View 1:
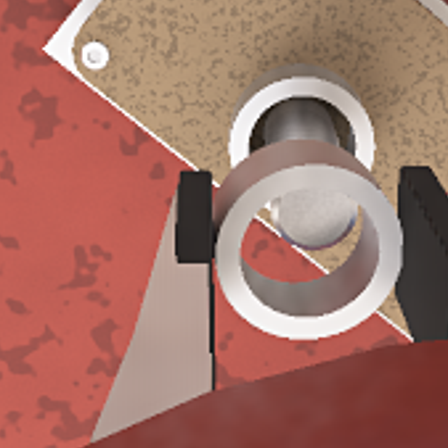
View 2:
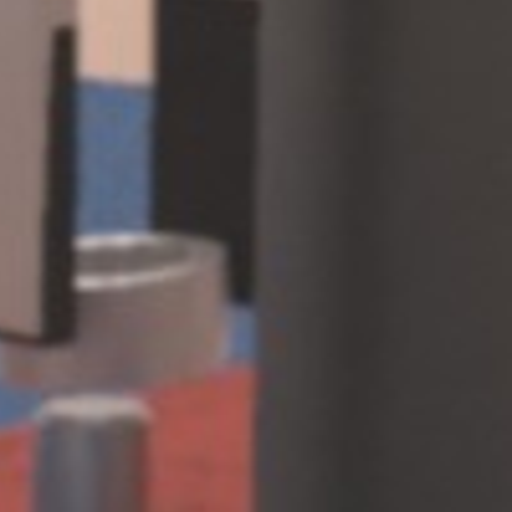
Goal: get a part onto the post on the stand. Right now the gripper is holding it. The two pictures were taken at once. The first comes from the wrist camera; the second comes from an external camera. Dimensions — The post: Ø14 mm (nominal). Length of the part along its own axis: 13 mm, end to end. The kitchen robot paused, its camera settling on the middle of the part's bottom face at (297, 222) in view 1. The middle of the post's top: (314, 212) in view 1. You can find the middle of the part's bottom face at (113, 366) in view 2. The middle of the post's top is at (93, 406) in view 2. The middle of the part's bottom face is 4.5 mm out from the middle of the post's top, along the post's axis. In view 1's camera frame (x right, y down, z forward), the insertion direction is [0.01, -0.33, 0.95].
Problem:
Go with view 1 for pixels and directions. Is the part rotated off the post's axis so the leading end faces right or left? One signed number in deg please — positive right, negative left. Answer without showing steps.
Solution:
-4.9

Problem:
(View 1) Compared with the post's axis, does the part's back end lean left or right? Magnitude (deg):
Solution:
4.9° right

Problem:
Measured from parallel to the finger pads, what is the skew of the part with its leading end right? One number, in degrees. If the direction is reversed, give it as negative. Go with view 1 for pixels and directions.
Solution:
-3.8

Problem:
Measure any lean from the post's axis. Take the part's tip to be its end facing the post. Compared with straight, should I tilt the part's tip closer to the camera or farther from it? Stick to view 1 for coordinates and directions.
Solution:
Farther from the camera.
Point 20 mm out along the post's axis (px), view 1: (324, 257)
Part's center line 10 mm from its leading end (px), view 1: (307, 246)
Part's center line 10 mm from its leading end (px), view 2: (109, 284)
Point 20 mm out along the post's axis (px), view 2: (98, 241)
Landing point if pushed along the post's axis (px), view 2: (112, 403)
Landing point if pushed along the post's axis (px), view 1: (295, 213)
